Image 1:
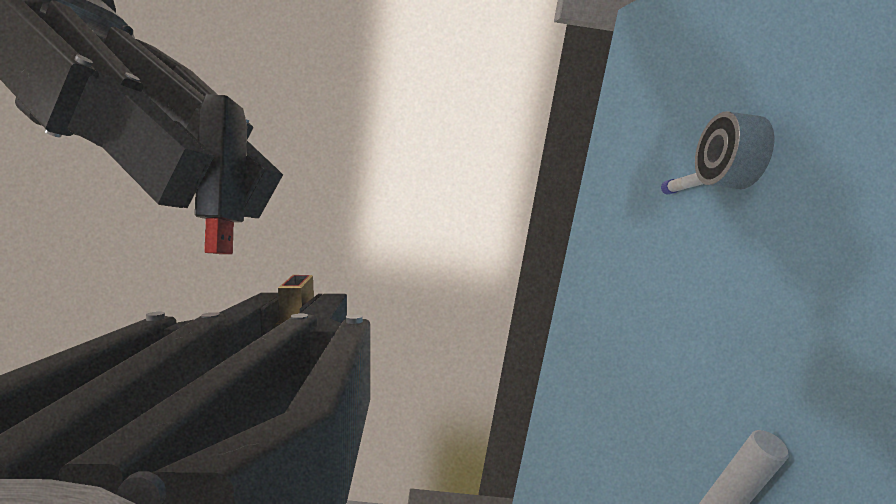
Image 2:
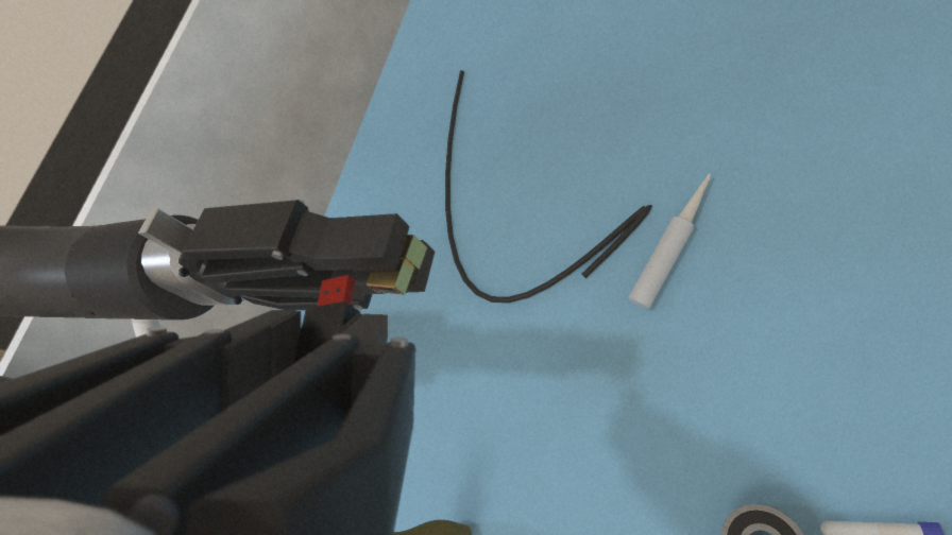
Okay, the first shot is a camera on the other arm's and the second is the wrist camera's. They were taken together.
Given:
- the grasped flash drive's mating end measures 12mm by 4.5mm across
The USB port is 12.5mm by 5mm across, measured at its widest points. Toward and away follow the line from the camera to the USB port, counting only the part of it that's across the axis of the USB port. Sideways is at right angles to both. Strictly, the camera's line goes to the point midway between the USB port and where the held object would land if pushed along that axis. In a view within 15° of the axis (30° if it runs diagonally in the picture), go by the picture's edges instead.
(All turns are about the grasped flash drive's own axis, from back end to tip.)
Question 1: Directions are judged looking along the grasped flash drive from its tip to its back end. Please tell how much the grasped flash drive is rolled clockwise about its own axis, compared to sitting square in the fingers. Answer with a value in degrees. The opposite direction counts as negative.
+25.9
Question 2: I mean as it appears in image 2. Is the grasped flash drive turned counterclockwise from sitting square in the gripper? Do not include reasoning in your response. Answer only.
yes
